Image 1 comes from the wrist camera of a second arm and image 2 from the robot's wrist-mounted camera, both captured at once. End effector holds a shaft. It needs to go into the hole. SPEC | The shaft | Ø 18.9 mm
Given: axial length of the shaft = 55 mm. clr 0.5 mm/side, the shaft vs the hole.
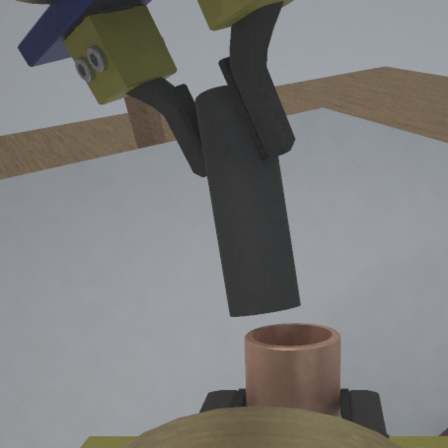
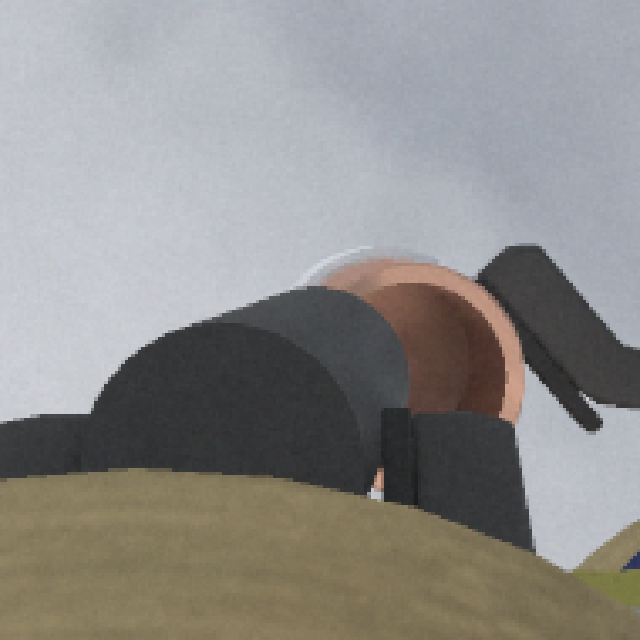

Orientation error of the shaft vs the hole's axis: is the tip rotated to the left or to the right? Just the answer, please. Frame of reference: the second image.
right

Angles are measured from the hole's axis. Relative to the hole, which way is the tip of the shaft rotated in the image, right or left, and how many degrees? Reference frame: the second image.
Right, 10 degrees

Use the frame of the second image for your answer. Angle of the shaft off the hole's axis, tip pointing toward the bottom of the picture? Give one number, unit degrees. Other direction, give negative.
-1

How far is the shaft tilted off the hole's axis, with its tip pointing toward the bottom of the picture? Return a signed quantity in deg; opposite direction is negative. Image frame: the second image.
-1

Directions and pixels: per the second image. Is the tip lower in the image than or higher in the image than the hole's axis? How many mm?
higher, 0.2 mm

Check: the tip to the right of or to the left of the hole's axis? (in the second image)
left

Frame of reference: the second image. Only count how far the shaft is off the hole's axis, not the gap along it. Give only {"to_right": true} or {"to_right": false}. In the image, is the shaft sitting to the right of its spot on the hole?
{"to_right": false}

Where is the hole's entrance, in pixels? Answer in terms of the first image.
(292, 334)

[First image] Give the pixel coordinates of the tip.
(265, 310)

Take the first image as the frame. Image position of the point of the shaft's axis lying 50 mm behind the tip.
(235, 119)

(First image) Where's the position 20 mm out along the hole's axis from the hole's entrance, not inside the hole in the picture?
(291, 255)

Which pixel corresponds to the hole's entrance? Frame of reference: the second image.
(412, 378)

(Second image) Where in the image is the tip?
(315, 380)

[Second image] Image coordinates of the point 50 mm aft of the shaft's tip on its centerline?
(233, 457)

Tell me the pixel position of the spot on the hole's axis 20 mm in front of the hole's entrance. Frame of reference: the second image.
(441, 397)

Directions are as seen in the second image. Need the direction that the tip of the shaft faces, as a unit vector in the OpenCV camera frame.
[0.08, 0.10, 0.99]

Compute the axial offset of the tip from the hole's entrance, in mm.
4.6 mm

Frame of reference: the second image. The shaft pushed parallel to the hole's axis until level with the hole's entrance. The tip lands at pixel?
(312, 376)

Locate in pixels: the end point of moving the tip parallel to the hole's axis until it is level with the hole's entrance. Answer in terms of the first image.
(266, 327)
